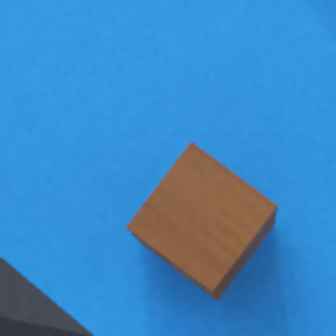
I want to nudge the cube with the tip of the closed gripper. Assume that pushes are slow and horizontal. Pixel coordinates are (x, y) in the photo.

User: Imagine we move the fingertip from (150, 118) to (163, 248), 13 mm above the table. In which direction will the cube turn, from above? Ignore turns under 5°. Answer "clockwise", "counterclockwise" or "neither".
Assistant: counterclockwise

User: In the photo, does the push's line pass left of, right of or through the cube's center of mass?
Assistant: Left of it

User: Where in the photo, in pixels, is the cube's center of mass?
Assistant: (205, 226)
